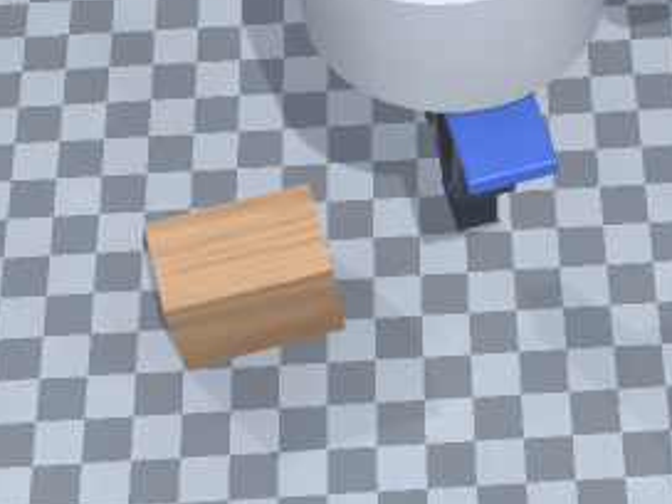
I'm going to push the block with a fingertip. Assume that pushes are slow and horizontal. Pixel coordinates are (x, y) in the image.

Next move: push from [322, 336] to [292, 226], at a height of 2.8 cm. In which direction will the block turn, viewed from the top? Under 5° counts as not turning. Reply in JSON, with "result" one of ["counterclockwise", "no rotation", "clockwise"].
{"result": "counterclockwise"}
